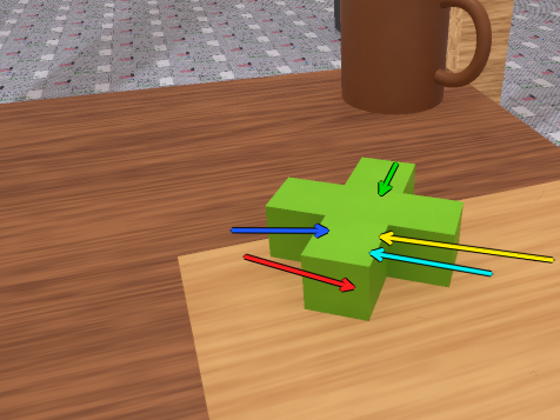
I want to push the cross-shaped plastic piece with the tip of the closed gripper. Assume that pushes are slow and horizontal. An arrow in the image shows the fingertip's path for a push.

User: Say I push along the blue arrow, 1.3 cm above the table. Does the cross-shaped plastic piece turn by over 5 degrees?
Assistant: No
